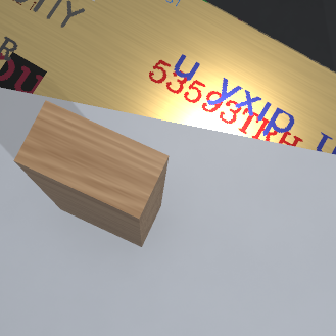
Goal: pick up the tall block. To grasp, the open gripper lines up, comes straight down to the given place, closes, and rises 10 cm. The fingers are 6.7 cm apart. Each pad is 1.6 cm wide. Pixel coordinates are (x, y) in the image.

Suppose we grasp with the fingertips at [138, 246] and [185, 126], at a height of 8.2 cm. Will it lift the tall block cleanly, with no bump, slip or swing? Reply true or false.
true
